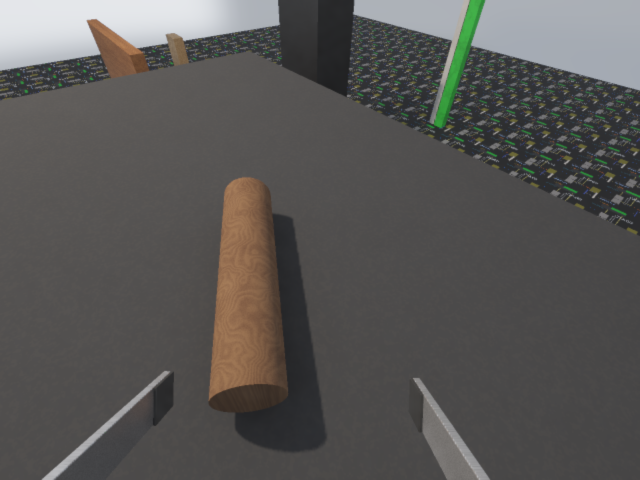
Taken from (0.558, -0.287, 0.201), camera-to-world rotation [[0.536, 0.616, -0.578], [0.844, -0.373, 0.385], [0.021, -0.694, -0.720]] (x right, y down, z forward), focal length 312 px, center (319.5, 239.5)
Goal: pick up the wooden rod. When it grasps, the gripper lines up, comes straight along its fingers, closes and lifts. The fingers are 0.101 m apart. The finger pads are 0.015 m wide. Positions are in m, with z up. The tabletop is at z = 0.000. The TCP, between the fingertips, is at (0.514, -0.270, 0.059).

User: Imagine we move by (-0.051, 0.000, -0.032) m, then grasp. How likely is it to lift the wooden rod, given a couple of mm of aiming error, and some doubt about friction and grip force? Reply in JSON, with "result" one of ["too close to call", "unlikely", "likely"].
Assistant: {"result": "likely"}
